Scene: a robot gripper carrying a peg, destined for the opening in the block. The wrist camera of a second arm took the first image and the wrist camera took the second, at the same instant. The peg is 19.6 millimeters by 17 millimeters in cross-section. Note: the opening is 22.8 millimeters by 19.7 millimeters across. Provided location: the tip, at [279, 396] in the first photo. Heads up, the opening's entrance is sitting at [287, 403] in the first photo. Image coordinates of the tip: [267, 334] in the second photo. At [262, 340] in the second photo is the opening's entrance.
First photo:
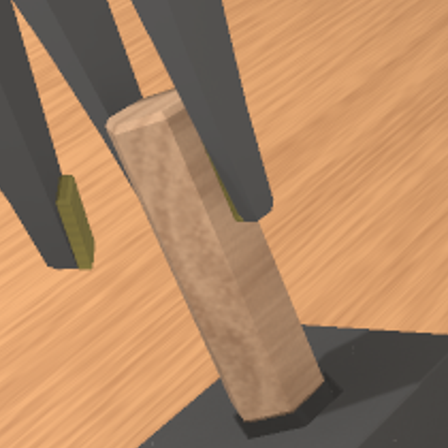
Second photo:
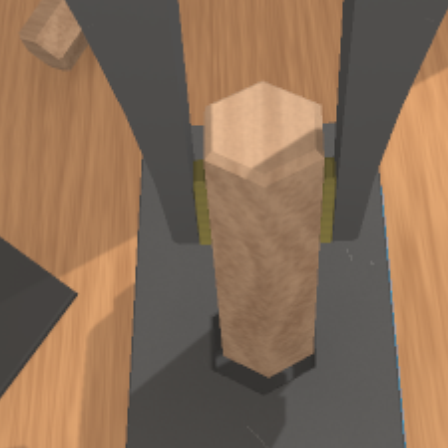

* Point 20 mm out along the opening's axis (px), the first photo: [249, 315]
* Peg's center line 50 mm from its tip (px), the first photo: [177, 162]
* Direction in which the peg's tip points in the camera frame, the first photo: [0.33, 0.84, 0.42]
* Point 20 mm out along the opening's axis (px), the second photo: [261, 286]
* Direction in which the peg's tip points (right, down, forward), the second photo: [0.00, 0.51, 0.86]
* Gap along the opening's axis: 1.7 mm
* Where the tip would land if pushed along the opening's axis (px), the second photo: [267, 339]
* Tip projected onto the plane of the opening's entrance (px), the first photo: [282, 403]

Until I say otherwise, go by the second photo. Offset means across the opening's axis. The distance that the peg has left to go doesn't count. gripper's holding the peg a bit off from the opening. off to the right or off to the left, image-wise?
to the right

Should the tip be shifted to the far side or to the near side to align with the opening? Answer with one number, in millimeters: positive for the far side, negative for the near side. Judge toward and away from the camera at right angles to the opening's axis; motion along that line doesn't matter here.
-0.3
